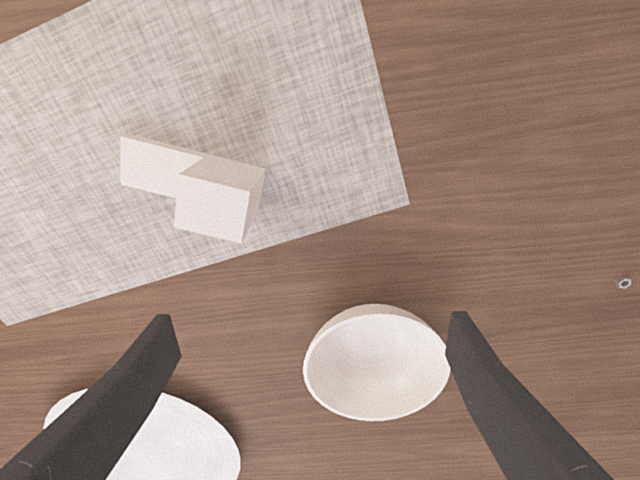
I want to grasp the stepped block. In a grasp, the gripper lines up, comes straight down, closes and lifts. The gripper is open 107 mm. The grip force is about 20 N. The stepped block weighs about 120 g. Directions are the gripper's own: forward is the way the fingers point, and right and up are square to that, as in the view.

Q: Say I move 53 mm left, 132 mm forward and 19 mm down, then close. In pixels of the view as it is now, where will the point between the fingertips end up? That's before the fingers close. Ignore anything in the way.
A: (252, 237)

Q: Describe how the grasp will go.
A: It slips out as the fingers close.

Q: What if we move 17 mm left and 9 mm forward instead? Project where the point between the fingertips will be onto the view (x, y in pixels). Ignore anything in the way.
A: (269, 320)

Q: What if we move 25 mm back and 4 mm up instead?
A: (304, 380)

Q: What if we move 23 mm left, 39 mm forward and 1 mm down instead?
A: (268, 284)
